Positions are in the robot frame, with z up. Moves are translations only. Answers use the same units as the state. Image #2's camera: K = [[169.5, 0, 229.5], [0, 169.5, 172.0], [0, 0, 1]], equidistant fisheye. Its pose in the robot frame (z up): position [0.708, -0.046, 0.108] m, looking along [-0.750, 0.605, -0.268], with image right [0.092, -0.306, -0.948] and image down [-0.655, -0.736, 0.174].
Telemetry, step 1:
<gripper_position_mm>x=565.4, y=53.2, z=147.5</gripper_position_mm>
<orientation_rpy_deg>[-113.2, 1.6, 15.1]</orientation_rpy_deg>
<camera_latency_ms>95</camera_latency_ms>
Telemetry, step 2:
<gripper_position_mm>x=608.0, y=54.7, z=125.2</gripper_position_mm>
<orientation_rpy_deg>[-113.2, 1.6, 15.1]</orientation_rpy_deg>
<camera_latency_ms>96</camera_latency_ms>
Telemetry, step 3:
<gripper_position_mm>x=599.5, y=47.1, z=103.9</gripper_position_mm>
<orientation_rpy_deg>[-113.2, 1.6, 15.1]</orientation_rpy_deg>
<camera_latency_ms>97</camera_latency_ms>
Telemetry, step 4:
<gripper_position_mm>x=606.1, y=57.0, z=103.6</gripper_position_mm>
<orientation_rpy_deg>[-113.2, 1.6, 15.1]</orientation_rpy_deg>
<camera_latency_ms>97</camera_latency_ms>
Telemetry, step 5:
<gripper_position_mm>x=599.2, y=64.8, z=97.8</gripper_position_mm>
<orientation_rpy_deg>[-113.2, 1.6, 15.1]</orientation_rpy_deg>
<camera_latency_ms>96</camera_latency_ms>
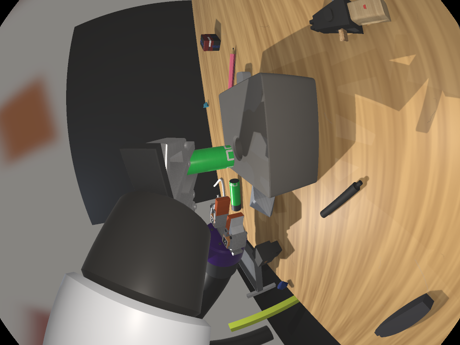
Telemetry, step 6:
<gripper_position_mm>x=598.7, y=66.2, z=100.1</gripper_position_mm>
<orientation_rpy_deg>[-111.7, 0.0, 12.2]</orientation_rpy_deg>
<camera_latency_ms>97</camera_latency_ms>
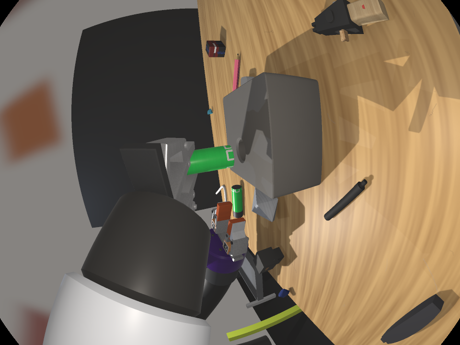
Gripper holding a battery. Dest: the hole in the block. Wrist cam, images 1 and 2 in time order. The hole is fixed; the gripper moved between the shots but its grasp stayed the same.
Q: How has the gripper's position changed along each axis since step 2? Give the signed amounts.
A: x=-9.3, y=11.5, z=-25.1
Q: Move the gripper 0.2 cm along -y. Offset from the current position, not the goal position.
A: x=0.0, y=-2.0, z=0.0
